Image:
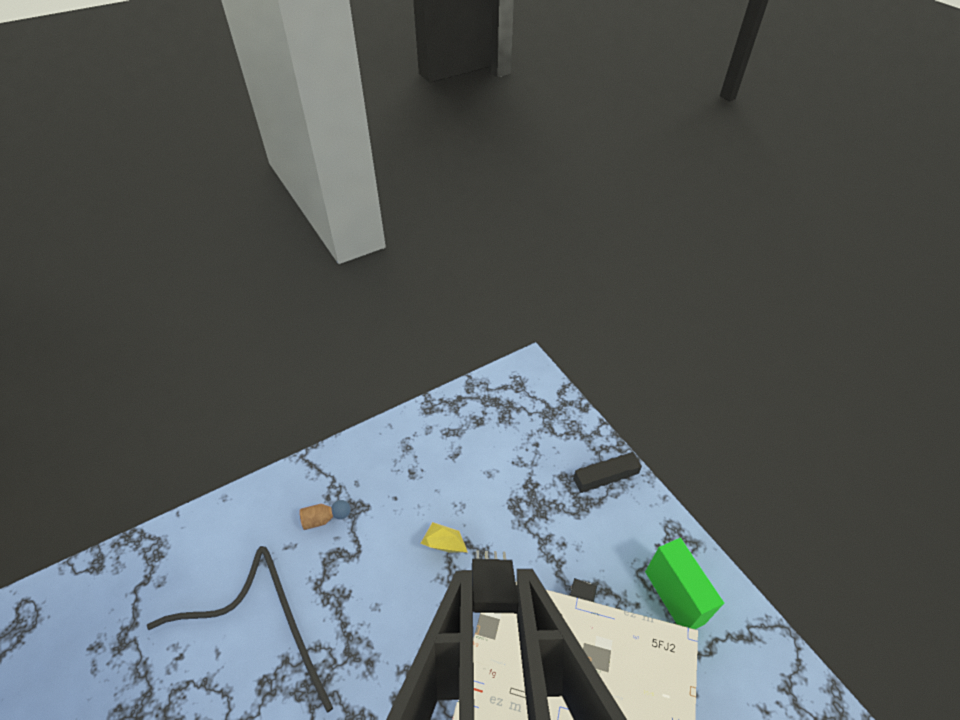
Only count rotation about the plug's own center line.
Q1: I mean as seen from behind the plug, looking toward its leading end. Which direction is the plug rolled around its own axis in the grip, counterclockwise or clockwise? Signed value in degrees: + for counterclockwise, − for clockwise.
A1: -4.4
